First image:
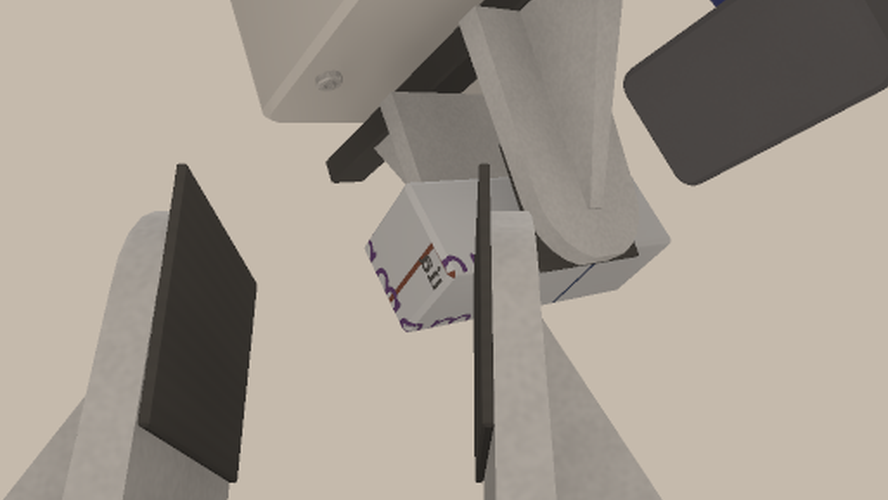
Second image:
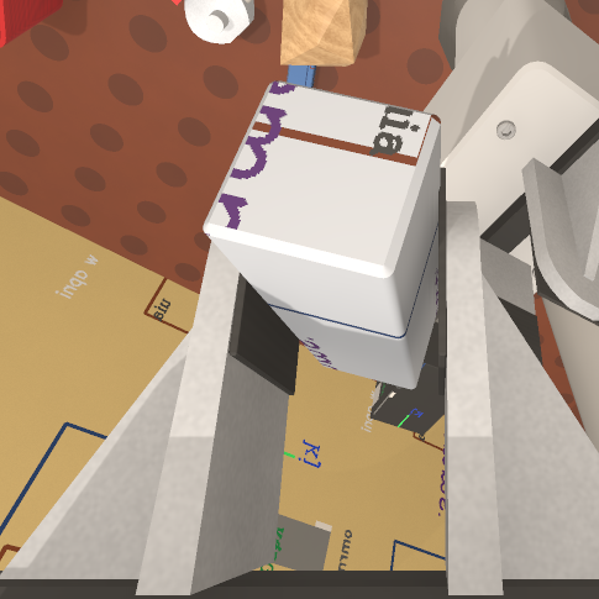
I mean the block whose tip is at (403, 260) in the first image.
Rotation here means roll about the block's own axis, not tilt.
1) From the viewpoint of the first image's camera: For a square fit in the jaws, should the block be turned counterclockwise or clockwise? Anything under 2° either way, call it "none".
Clockwise

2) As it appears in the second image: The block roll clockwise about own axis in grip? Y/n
Yes

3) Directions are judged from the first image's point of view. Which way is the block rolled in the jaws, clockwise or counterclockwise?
Counterclockwise

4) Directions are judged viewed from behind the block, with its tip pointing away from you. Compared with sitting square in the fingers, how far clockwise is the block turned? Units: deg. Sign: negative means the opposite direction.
15
